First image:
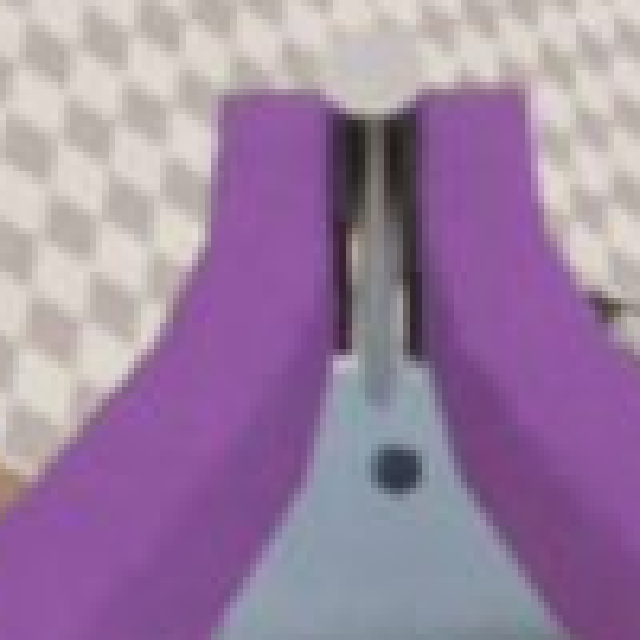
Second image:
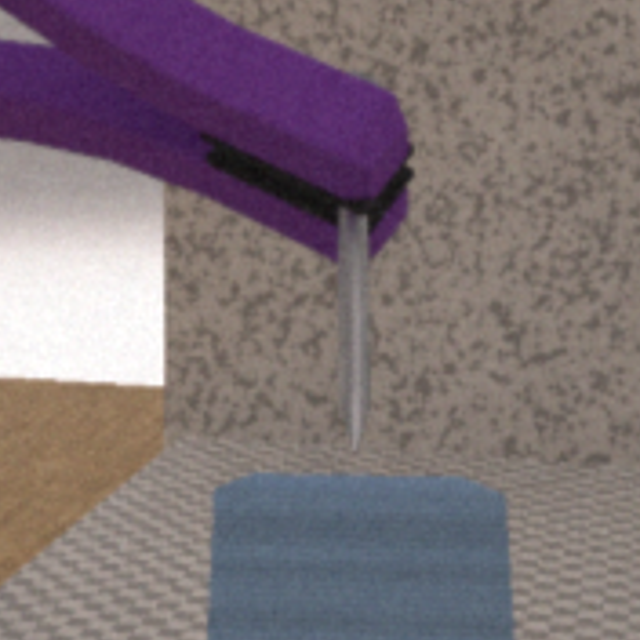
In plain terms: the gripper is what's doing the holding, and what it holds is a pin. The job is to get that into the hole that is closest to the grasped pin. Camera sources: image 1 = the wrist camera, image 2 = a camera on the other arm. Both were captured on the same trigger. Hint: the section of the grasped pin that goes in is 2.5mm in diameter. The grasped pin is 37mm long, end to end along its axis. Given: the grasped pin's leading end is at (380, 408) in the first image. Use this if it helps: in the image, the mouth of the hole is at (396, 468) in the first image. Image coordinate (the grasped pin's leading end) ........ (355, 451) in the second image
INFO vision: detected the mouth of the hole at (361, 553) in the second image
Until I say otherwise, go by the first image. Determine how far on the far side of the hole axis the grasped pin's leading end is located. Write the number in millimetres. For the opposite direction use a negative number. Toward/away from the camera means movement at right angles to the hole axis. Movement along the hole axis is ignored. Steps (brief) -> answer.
The first image: tip at (380, 408), hole at (396, 468)
The second image: tip at (355, 451), hole at (361, 553)
Let g be the gap along the axis, d the offset away from the first image's camera, and s the offset to the right in the first image
s ≈ -0.9 mm
In the first image it looks 3.6 mm out along the axis: 0.45 g + 0.89 d = 3.6
In the second image it looks 7.8 mm out along the axis: 0.91 g + 0.01 d + 0.41 s = 7.8
Solving: g = 9.0 mm, d = -0.5 mm
Answer: -0.5
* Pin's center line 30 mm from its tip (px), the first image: (373, 140)
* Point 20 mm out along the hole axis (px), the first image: (394, 311)
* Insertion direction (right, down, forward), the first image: [0.00, 0.55, 0.84]
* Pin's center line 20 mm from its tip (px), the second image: (353, 241)
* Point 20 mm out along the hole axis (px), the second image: (359, 324)
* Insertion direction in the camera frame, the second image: [-0.07, 0.85, -0.53]
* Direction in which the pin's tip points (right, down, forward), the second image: [-0.07, 0.85, -0.53]
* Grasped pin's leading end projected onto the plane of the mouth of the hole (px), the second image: (355, 558)
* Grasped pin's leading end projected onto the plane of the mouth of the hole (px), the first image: (382, 474)
